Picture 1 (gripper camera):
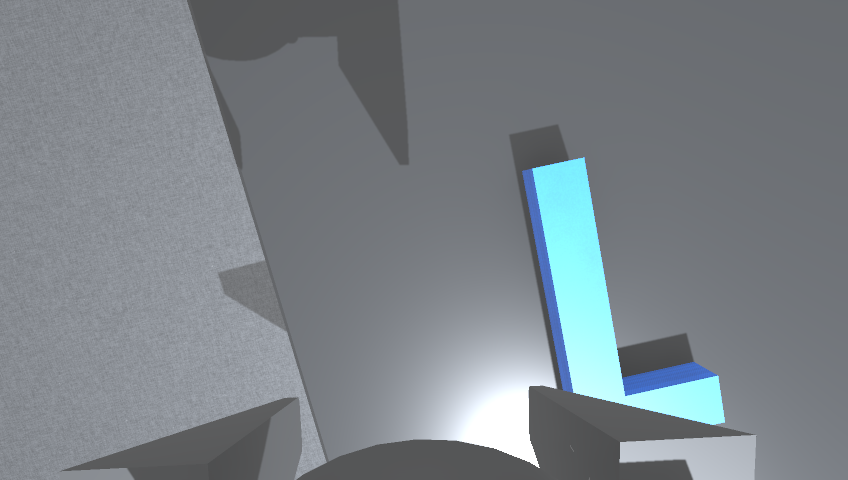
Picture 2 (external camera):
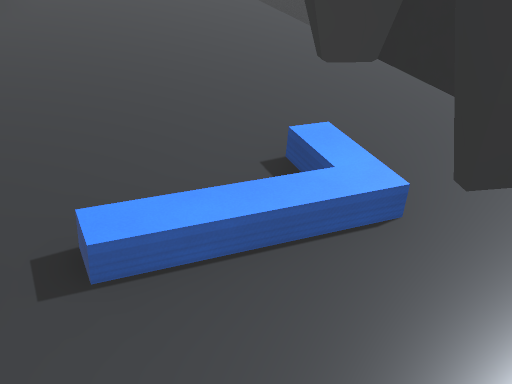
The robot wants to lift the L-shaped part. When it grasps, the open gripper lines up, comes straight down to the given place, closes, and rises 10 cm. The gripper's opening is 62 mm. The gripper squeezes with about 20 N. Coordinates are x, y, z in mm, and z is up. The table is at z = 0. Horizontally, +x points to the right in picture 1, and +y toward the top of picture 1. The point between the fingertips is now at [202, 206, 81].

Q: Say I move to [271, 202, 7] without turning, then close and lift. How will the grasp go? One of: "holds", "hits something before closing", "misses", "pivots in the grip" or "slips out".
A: holds

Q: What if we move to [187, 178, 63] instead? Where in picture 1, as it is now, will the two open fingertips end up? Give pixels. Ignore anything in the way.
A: [271, 479] and [467, 468]

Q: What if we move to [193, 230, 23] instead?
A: [313, 291] and [468, 284]

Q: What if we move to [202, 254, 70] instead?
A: [306, 244] and [521, 236]

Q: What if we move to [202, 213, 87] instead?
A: [293, 411] and [536, 399]

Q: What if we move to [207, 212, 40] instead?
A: [344, 349] and [514, 341]

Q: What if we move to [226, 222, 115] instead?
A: [385, 435] and [706, 419]
